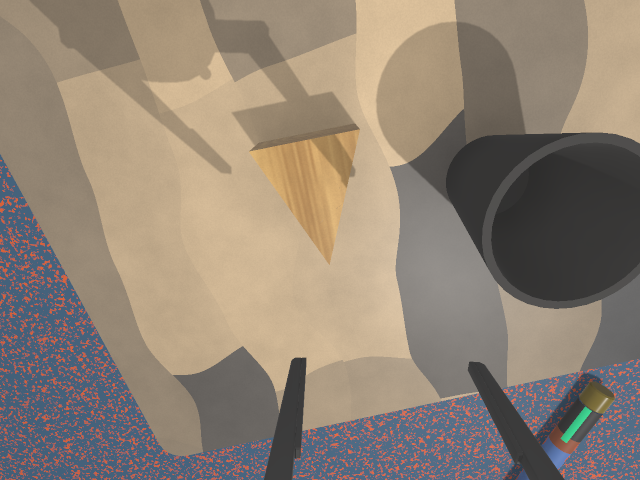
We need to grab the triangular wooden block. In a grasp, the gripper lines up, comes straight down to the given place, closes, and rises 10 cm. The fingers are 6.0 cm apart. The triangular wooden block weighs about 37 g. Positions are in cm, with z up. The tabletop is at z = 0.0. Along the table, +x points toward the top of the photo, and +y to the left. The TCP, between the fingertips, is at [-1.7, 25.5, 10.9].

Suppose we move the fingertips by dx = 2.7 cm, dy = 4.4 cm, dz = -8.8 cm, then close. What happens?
It's held firmly, and lifts cleanly.

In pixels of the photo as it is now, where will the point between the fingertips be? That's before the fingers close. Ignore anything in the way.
[286, 220]

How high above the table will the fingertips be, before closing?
2.0 cm

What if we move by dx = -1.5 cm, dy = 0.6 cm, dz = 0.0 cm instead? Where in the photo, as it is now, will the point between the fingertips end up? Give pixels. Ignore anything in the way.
[368, 396]

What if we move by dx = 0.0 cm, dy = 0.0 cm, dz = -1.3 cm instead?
[382, 343]

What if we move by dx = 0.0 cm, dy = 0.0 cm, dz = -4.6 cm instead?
[373, 302]

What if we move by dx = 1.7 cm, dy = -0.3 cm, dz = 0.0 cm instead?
[399, 323]

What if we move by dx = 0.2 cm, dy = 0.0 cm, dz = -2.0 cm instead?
[380, 328]

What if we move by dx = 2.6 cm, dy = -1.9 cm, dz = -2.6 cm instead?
[427, 270]

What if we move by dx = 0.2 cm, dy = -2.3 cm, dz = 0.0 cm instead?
[448, 359]

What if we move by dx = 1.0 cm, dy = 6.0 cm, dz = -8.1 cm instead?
[256, 255]
